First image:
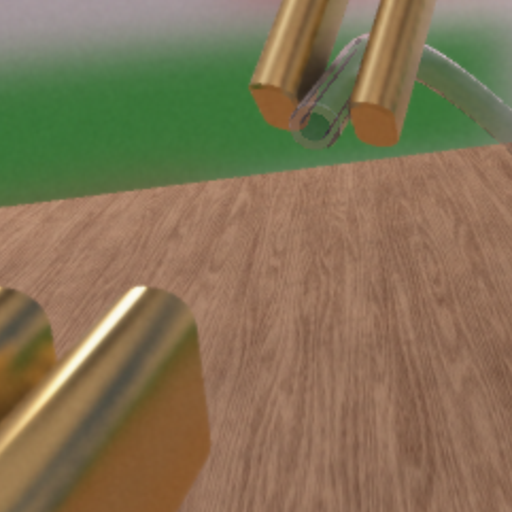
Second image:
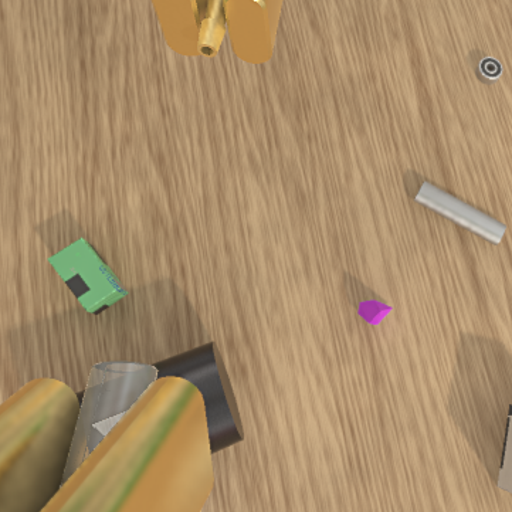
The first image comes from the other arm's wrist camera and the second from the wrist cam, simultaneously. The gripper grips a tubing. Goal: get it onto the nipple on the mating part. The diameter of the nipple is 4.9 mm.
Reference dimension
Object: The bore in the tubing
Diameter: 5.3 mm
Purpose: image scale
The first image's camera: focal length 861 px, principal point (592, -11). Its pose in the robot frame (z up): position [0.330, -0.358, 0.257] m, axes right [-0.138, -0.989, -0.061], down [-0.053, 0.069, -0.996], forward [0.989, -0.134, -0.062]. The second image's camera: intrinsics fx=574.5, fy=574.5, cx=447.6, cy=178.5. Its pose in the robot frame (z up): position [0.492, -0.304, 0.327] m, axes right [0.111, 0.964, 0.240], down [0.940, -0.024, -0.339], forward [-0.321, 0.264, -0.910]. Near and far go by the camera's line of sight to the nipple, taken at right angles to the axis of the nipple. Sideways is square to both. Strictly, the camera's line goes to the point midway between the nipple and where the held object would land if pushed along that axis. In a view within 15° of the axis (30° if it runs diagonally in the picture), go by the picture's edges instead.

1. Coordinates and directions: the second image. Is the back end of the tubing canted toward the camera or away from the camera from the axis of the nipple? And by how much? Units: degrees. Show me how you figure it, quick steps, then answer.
Leading end at (125, 367)
10 mm back along its center line: (109, 439)
If it were straight, that would be at (106, 439)
The difference has a component of 0.2 px toward the camera
At about 0.79 px/mm, that's 0.2 / 0.79 = 0.3 mm
Its back end leans asin(0.3 / 10) = 2° that way, so its leading end points away from the camera
=> Toward, 2°
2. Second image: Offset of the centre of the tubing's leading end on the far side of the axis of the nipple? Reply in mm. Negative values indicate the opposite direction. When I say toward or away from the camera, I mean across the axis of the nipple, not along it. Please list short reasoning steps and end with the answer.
The second image: leading end at (125, 367), nipple at (207, 50)
The first image: leading end at (314, 127), nipple at (127, 335)
Let g be the gap along the axis, d the offset away from the second image's camera, and s the offset to the right in the second image
s ≈ 0.7 mm
In the second image it looks 49.5 mm out along the axis: 0.77 g + 0.64 d = 49.5
In the first image it looks 41.3 mm out along the axis: 0.68 g - 0.37 d - 0.63 s = 41.3
Solving: g = 62.5 mm, d = 2.1 mm
=> 2.1
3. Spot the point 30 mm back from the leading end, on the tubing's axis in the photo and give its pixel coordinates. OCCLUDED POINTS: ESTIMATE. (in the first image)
(353, 70)
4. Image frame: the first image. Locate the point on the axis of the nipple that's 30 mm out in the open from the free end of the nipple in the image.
(240, 201)
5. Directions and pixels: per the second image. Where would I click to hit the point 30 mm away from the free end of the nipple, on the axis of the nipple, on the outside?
(172, 177)
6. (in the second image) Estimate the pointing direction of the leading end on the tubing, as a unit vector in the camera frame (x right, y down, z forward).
[-0.05, -0.86, 0.51]
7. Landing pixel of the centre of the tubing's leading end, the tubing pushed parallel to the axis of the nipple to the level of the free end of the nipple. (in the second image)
(209, 58)
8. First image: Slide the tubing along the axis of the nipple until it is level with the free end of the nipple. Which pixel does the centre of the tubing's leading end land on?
(130, 354)
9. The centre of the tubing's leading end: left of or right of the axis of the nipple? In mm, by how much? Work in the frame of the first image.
Right, 1.5 mm
